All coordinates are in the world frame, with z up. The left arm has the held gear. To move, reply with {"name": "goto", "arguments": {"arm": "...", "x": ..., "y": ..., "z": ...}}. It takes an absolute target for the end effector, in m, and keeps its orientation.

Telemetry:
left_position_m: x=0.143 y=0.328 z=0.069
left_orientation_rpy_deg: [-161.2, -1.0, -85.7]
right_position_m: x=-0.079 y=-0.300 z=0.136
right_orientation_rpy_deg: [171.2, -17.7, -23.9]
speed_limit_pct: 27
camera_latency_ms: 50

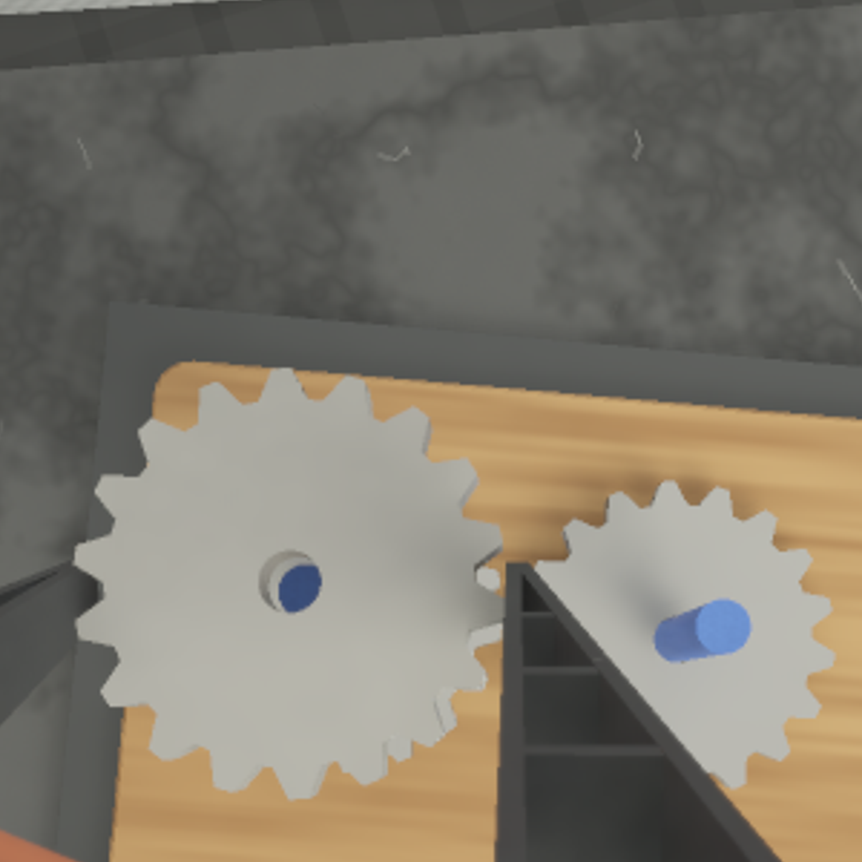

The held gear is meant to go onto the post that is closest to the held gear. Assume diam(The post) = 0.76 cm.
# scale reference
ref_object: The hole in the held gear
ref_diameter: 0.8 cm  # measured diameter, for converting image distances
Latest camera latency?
50 ms

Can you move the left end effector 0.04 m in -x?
{"name": "goto", "arguments": {"arm": "left", "x": 0.103, "y": 0.328, "z": 0.069}}
